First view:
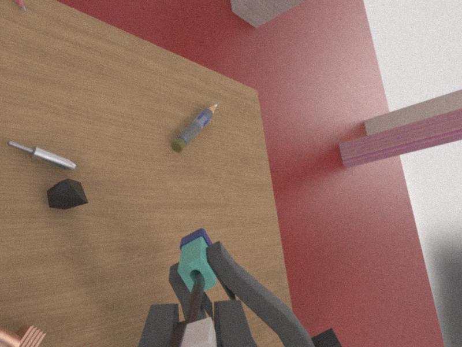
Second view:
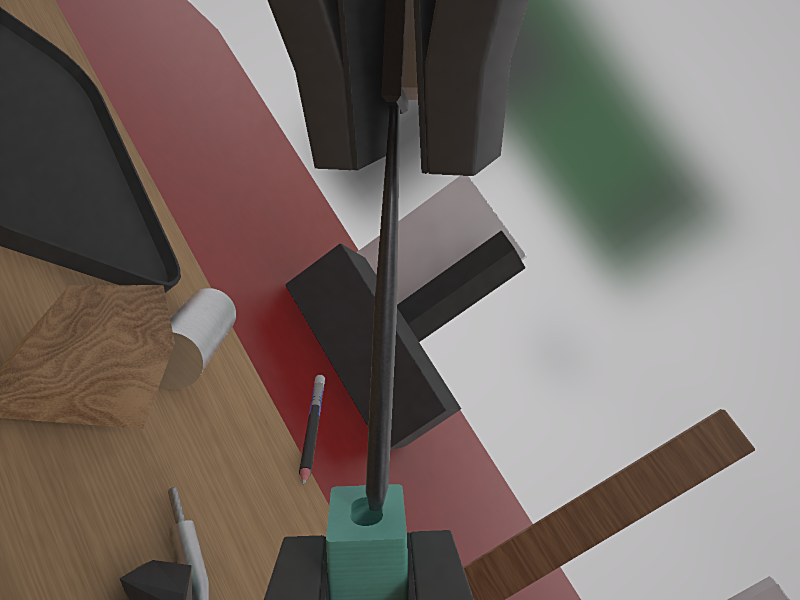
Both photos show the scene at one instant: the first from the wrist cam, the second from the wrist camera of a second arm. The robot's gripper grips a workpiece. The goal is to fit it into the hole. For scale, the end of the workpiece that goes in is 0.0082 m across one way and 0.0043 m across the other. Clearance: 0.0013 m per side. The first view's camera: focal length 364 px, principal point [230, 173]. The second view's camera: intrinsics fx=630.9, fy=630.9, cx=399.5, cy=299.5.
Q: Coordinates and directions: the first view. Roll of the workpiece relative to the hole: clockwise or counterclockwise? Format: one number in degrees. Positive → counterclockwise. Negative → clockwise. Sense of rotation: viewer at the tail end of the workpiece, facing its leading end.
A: -11.5
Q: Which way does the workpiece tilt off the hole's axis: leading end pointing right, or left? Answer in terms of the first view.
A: right
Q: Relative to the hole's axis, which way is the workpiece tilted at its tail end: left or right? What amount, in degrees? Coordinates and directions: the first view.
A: left, 3.3°
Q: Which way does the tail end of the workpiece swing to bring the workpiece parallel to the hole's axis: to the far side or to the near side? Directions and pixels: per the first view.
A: far side
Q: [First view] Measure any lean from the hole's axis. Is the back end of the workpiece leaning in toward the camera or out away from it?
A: toward
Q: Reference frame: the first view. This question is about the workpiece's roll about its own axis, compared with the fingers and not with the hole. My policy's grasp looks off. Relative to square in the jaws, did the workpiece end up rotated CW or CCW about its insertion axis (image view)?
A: CCW
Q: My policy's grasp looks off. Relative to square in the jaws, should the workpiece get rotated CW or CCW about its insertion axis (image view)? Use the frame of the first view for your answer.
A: CW
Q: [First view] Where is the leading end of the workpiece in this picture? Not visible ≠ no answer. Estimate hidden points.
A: [201, 278]
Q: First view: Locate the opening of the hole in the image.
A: [197, 277]
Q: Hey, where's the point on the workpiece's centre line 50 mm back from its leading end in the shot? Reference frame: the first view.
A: [194, 304]
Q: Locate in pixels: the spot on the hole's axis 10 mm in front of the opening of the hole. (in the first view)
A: [196, 285]
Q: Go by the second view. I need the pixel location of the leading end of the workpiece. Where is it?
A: [376, 507]
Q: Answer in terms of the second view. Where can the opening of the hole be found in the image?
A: [366, 510]
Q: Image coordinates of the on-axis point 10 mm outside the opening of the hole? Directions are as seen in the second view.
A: [365, 470]
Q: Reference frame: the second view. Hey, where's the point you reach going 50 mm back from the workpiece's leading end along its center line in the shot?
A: [387, 275]
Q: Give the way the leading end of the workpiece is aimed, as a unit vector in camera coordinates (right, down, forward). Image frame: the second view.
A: [-0.05, 1.00, 0.03]
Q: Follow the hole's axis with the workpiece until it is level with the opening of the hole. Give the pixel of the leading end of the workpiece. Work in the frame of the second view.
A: [376, 513]
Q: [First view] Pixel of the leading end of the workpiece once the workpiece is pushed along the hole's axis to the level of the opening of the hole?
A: [201, 277]
